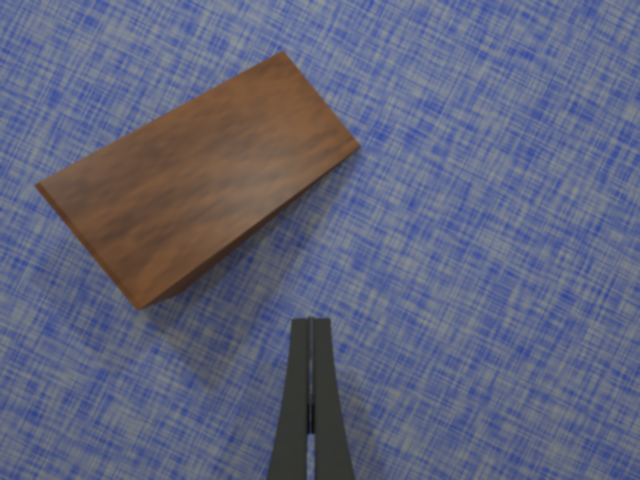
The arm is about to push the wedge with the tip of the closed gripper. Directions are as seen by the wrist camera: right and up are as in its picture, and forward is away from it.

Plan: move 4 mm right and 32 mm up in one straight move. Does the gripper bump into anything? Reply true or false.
false

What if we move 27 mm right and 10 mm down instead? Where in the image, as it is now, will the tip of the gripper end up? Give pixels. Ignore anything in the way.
(387, 359)
